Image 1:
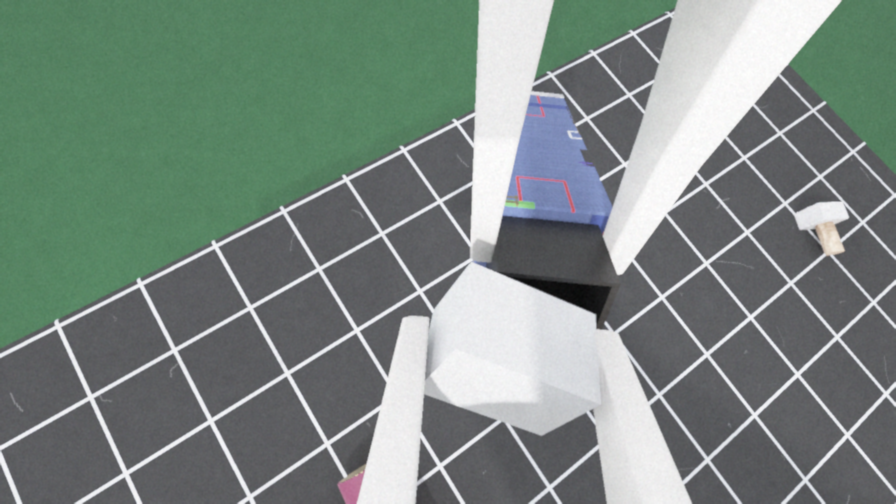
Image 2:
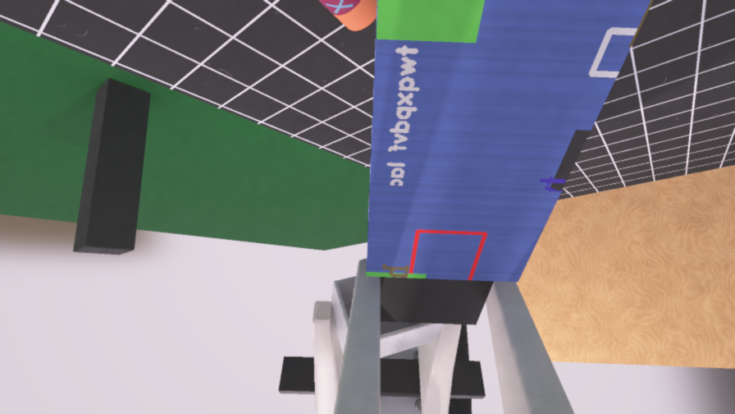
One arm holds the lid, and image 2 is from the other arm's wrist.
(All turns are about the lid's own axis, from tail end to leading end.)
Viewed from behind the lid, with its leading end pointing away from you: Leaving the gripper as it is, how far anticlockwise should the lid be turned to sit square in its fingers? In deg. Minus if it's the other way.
+19

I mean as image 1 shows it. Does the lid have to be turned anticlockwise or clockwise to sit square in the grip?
Anticlockwise

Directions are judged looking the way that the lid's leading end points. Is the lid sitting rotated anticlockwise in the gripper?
No

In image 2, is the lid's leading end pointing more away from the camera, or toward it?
Toward
